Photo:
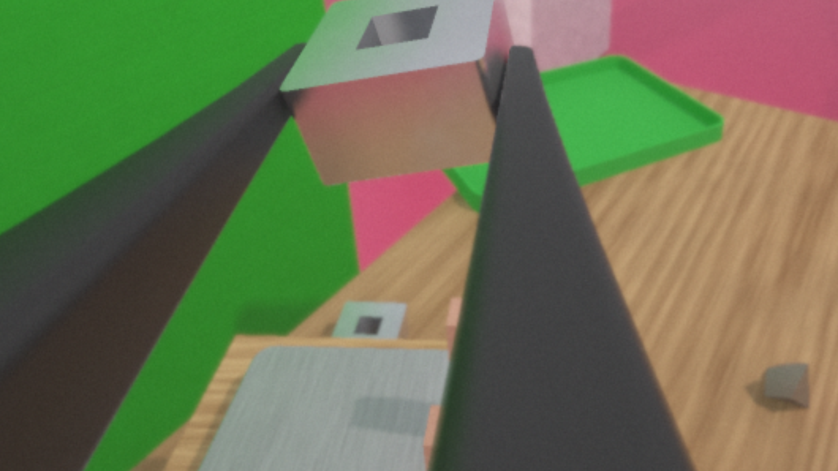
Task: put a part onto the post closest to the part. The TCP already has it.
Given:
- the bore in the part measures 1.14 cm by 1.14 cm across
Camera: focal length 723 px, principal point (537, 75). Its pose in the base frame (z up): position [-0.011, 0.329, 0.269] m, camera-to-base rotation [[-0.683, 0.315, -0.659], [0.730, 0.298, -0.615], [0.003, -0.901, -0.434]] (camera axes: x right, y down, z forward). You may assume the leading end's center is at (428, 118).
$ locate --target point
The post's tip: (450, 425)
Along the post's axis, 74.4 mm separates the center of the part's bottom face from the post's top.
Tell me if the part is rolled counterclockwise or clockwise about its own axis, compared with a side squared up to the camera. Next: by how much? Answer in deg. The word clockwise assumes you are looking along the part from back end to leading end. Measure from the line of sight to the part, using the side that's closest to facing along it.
clockwise, 18°
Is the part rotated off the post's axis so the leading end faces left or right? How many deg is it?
right, 12°
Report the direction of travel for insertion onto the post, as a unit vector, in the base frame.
[0.00, 0.00, -1.00]
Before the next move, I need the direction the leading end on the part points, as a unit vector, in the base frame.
[-0.19, 0.08, -0.98]
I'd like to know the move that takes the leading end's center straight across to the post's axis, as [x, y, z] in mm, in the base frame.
[0.5, 0.5, 0.0]
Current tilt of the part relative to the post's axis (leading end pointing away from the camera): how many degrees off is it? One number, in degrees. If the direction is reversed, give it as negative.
3
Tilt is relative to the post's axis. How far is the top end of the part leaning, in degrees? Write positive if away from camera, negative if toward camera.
-3°
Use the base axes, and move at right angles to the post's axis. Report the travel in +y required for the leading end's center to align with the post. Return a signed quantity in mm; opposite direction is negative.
0.5
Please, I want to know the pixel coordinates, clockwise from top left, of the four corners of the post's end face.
(430, 405), (475, 406), (470, 447), (423, 445)
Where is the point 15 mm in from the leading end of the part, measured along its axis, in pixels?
(403, 41)
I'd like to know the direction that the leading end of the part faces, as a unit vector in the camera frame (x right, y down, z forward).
[0.19, 0.84, 0.50]
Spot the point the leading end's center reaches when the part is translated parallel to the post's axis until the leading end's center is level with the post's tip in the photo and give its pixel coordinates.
(450, 422)
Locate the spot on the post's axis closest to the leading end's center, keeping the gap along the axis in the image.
(428, 120)
